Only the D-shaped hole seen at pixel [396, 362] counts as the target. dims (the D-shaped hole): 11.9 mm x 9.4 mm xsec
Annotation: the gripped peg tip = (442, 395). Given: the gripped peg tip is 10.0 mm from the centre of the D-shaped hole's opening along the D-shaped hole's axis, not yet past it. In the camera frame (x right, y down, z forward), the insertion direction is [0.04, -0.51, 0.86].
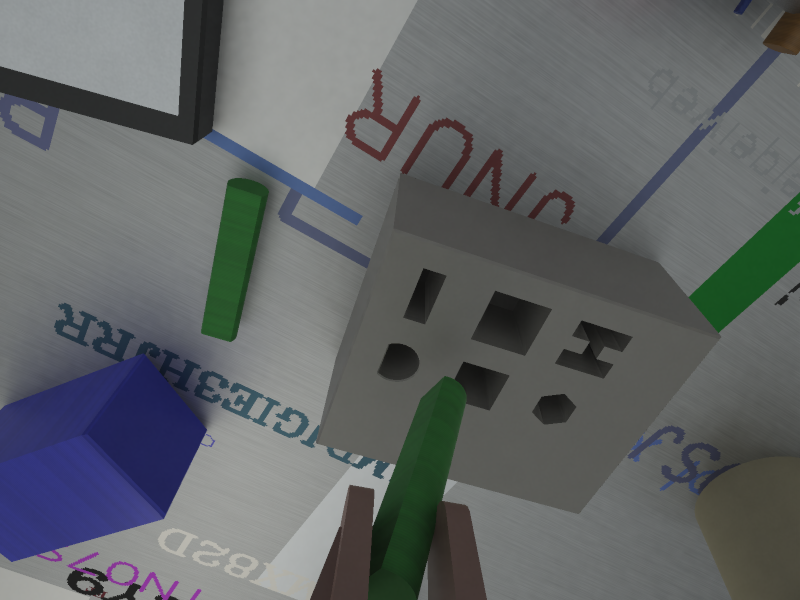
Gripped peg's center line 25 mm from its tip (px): (420, 467)
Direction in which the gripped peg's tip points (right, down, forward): [0.25, -0.42, 0.87]
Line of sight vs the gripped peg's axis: 37°
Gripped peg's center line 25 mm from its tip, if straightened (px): (446, 477)
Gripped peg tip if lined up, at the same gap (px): (394, 388)
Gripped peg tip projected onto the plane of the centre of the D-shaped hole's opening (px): (441, 370)

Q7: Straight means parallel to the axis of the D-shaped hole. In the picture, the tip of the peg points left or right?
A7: right

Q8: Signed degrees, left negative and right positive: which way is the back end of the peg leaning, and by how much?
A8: -12°

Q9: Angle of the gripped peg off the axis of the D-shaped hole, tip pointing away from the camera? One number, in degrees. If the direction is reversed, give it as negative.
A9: 5

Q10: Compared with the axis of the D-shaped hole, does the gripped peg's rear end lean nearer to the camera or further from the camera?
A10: Nearer

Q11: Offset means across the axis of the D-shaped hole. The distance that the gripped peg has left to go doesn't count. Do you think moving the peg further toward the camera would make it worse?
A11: No

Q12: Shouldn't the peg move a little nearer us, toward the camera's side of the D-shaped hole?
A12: Yes

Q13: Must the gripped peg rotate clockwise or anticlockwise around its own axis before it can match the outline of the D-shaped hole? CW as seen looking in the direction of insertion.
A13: Anticlockwise

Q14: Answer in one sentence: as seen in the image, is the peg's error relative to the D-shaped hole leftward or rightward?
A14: Its error is rightward.

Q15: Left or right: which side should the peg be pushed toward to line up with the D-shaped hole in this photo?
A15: left
